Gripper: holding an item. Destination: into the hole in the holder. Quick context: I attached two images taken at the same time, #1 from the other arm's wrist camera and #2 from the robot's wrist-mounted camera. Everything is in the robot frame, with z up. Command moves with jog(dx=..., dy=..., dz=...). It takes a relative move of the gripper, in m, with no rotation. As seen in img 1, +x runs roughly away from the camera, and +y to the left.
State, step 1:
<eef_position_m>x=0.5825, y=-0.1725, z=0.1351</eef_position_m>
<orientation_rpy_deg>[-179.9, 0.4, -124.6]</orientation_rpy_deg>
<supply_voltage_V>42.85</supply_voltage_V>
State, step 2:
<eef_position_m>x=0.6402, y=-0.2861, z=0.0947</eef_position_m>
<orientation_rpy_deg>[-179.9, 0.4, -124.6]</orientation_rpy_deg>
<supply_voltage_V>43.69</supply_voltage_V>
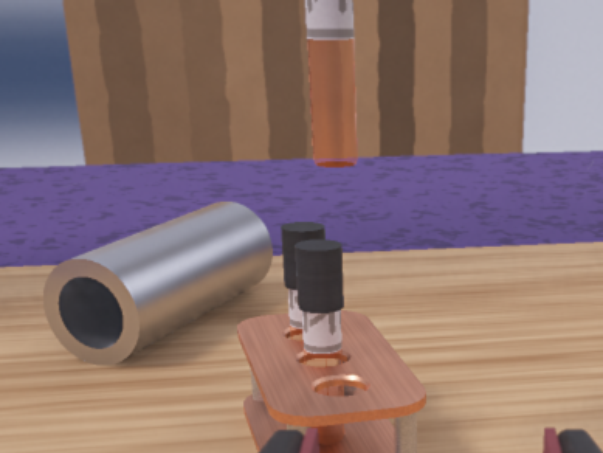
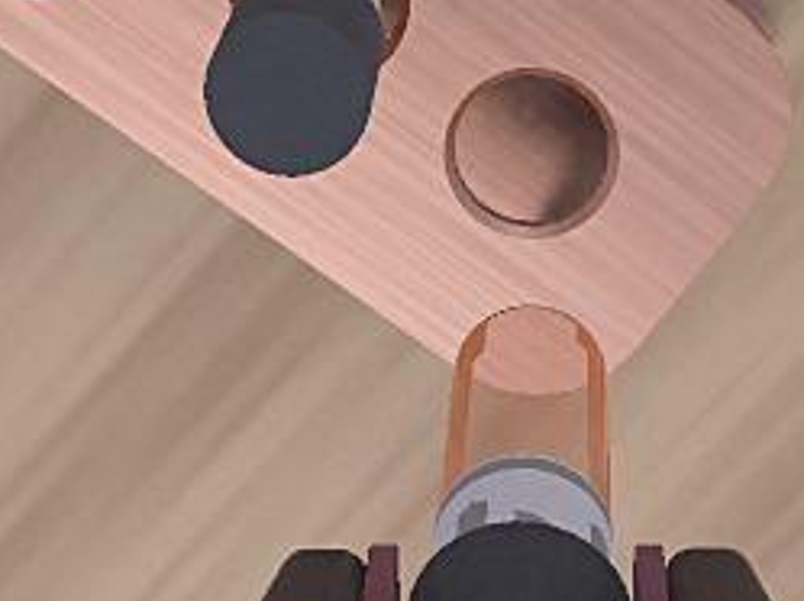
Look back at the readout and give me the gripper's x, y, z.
x=0.6402, y=-0.2861, z=0.0947
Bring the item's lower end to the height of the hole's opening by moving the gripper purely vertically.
jog(dx=0.0000, dy=0.0000, dz=-0.0477)
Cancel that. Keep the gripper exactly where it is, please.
jog(dx=0.0000, dy=0.0000, dz=0.0000)
